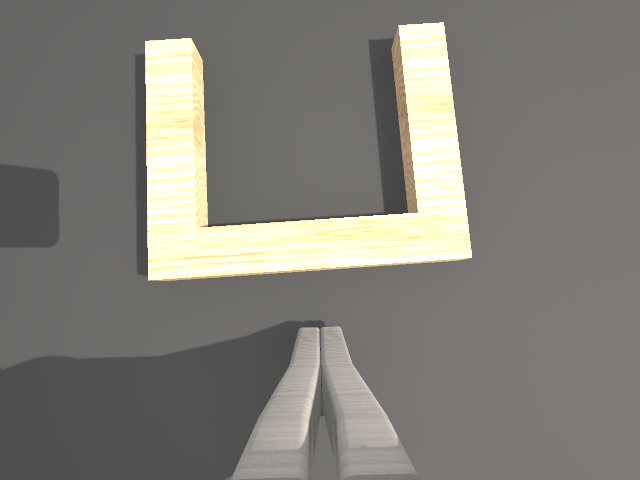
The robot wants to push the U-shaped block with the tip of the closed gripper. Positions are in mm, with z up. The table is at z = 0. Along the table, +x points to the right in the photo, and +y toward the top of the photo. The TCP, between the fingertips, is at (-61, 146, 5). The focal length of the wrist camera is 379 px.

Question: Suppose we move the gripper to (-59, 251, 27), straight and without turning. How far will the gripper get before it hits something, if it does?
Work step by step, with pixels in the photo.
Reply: Path of the gripper's tip: (320, 349) to (327, 24)
Height above the table: 5 mm to 27 mm
After 21 mm, a finger hits the U-shaped block at (303, 268).
Answer: About 21 mm
